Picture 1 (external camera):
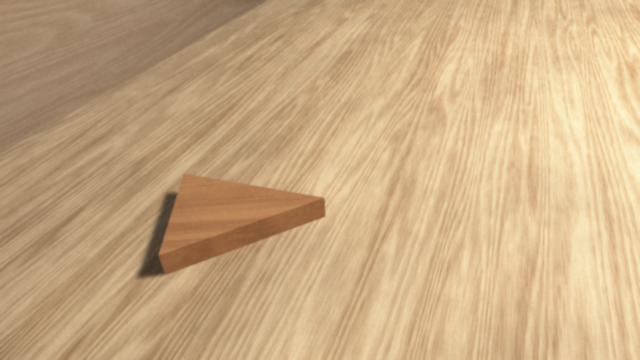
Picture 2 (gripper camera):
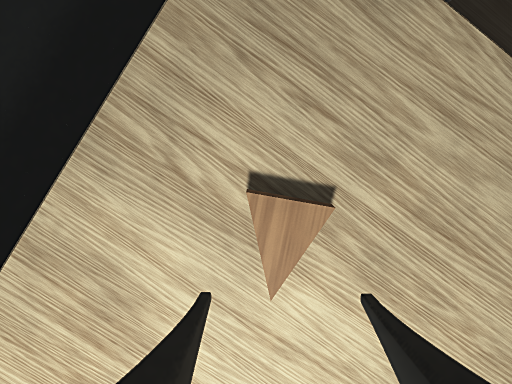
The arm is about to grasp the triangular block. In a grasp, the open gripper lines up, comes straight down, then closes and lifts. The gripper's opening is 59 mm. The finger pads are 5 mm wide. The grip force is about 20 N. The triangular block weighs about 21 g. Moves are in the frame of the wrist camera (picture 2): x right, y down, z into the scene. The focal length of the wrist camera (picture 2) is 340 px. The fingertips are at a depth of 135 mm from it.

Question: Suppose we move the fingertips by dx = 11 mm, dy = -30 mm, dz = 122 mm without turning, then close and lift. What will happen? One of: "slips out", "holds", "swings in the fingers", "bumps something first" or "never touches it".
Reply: bumps something first

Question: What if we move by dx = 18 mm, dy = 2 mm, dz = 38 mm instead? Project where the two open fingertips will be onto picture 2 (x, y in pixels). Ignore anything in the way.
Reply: (255, 277) and (372, 278)

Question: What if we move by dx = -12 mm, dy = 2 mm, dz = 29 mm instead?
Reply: (193, 282) and (316, 283)
